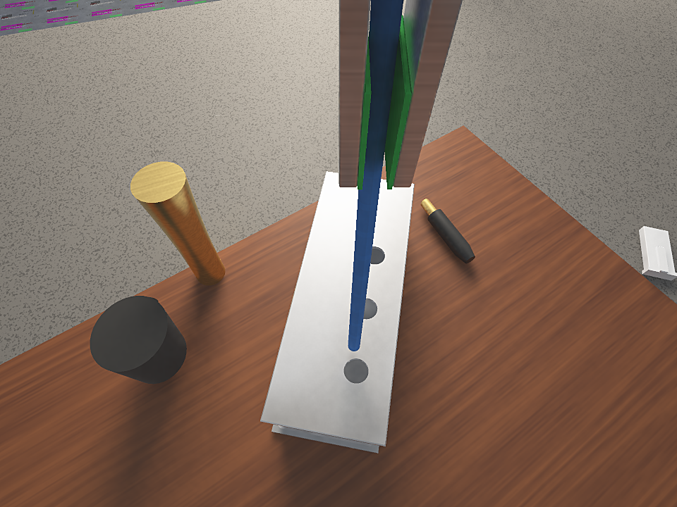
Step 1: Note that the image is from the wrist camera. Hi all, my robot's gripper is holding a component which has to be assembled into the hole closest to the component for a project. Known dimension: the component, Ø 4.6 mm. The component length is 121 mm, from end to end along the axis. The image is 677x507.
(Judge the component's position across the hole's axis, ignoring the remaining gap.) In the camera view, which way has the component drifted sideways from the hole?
To the left
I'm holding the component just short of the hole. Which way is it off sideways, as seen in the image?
Left.
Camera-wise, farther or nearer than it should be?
Farther
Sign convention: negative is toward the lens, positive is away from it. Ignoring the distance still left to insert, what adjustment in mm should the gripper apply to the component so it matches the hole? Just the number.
-6.9
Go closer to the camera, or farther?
Closer.
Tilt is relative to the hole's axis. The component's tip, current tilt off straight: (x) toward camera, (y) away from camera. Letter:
x
